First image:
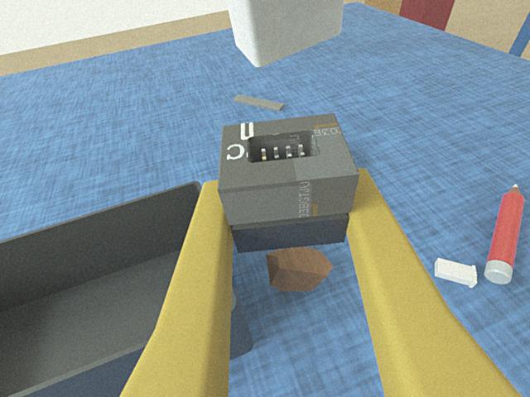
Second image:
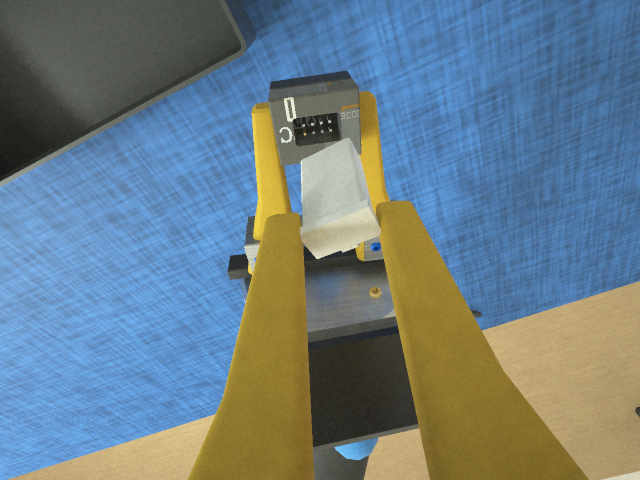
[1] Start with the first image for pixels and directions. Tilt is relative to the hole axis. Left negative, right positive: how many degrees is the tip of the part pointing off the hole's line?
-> 2°
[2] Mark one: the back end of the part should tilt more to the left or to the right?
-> right
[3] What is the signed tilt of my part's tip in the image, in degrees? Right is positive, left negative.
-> 2°
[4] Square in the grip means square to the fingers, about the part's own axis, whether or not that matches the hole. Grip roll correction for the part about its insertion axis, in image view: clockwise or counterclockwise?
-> clockwise
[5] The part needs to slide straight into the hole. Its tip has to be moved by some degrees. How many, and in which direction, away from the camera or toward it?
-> 9 degrees, toward the camera.
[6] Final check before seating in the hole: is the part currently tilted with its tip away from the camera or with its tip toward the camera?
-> It is tilted with its tip 9° away from the camera.
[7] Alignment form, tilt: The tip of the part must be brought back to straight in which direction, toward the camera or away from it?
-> The tip must be brought back 9° toward the camera.
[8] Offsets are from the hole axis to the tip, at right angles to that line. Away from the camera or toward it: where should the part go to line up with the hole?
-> Away from it
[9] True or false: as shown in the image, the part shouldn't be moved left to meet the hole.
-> False
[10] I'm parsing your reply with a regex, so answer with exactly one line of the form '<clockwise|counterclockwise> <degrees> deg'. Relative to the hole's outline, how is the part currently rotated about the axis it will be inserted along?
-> counterclockwise 22 deg
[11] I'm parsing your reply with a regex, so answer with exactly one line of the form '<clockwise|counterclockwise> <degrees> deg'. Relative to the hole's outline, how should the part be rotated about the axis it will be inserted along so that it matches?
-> clockwise 22 deg
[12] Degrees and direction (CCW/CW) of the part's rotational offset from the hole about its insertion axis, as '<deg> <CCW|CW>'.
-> 22 CCW
